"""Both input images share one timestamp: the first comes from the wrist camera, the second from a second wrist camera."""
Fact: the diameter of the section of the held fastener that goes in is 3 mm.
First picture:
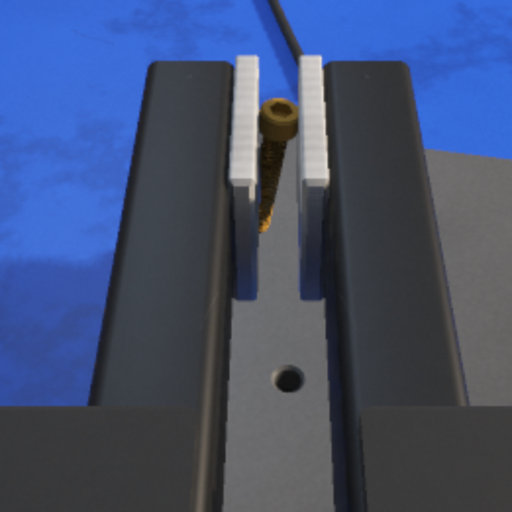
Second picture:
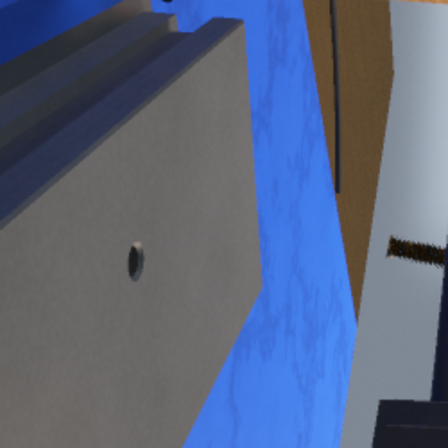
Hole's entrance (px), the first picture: (288,379)
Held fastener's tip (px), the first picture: (257,224)
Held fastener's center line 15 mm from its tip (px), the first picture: (276,134)
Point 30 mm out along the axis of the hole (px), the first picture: (289,232)
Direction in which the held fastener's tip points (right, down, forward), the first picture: [-0.16, 0.75, 0.64]
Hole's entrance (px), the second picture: (136,261)
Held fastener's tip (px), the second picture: (388,246)
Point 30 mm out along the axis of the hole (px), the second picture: (386,277)
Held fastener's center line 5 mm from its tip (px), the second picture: (429,254)
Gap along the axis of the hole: 30.2 mm
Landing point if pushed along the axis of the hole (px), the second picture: (132,229)
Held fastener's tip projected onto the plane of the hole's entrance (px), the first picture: (260,372)
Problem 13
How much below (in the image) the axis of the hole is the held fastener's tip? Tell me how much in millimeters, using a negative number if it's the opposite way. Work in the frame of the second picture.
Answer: -3.8
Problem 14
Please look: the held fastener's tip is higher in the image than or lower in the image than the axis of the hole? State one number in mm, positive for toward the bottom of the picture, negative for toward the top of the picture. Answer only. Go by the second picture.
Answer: -3.8
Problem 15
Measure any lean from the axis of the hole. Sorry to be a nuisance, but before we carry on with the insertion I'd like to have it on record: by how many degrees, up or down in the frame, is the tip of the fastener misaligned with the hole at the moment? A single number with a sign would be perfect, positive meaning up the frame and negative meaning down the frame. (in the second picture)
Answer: +8°
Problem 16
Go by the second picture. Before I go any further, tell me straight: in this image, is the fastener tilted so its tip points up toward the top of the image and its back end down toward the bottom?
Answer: Yes
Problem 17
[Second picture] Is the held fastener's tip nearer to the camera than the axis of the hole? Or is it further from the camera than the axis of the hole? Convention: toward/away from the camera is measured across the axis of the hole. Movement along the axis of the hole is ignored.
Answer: Nearer
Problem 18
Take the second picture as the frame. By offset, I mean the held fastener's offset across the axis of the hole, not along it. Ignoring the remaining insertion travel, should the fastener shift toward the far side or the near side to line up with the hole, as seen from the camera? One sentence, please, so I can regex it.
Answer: It should shift toward the far side.
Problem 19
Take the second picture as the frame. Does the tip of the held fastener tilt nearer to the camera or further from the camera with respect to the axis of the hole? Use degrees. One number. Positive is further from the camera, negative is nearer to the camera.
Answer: -5
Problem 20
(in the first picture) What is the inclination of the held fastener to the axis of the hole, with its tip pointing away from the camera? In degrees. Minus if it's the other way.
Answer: 1
